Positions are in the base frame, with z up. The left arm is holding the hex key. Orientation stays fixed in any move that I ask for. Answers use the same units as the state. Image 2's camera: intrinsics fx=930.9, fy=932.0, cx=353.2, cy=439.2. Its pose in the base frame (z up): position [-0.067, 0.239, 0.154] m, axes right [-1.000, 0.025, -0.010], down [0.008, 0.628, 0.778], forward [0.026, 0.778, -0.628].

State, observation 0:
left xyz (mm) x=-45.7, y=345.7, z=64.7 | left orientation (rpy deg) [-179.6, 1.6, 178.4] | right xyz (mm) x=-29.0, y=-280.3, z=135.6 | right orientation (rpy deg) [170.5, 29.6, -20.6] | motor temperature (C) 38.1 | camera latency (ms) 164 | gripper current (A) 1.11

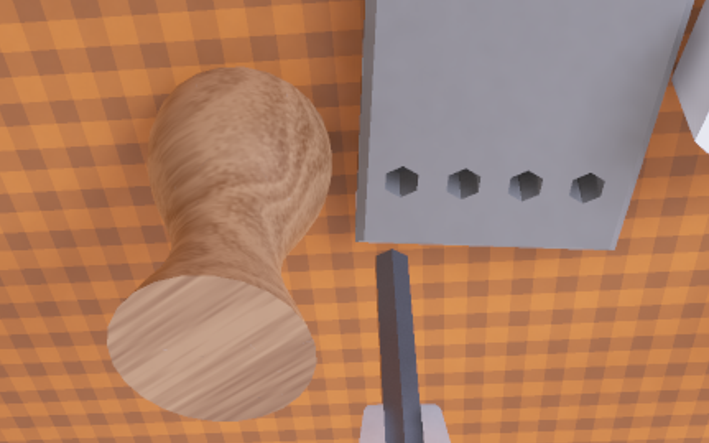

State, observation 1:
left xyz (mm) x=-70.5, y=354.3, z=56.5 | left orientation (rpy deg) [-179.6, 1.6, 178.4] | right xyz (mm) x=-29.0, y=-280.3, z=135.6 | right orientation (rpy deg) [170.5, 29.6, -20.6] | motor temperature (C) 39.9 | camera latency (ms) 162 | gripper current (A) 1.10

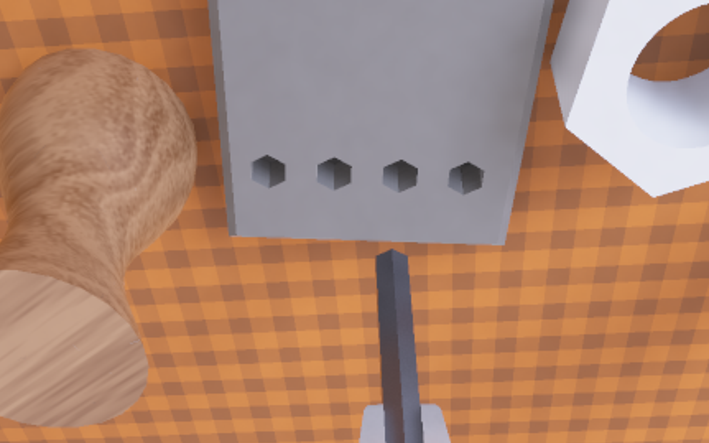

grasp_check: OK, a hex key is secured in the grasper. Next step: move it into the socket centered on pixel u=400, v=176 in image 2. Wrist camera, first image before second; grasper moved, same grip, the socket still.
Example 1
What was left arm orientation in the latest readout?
[-179.6, 1.6, 178.4]
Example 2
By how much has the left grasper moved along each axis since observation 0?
x=-24.8, y=8.6, z=-8.2
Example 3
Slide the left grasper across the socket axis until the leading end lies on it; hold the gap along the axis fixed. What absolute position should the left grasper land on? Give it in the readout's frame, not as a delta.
x=-72.2, y=342.7, z=56.5
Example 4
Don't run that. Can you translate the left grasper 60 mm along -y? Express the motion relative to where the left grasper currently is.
x=0.0, y=-60.0, z=0.0
